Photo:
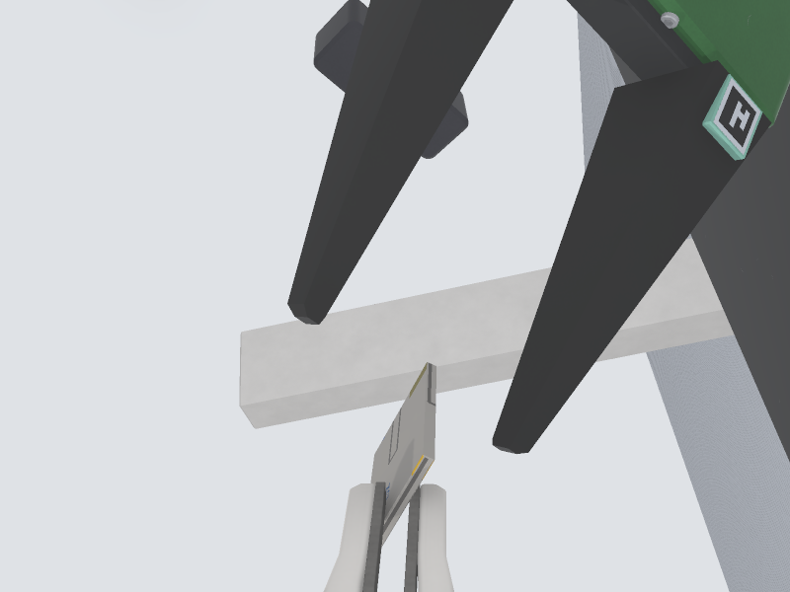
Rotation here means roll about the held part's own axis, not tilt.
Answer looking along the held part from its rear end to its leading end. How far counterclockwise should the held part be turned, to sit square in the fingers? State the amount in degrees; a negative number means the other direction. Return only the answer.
27.2
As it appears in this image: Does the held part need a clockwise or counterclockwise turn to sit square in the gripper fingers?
Counterclockwise
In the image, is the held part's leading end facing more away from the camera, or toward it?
Away
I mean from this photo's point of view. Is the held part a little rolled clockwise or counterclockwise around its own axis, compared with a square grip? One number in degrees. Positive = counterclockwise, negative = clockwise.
-27.2
